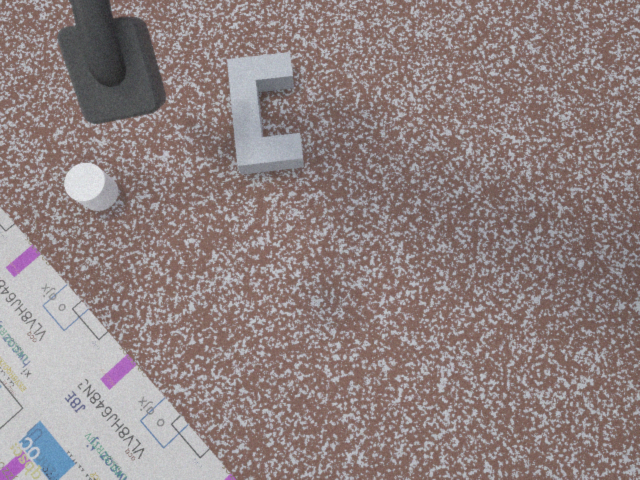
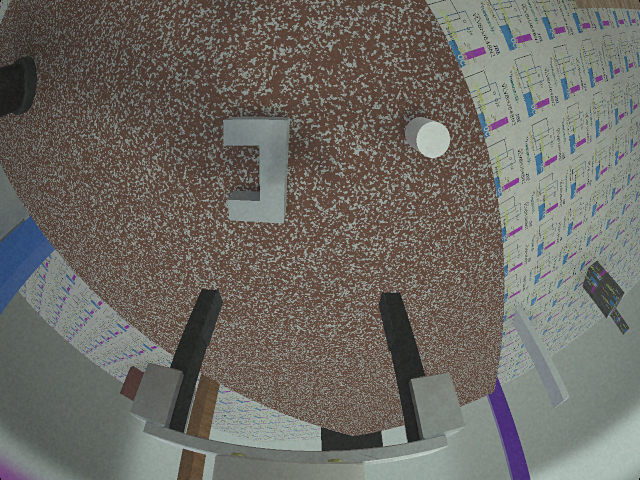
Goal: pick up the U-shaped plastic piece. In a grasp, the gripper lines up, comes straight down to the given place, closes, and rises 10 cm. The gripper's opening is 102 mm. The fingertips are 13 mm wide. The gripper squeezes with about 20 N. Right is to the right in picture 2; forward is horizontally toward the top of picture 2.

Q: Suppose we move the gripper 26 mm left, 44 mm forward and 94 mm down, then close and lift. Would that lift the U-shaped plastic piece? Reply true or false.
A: false
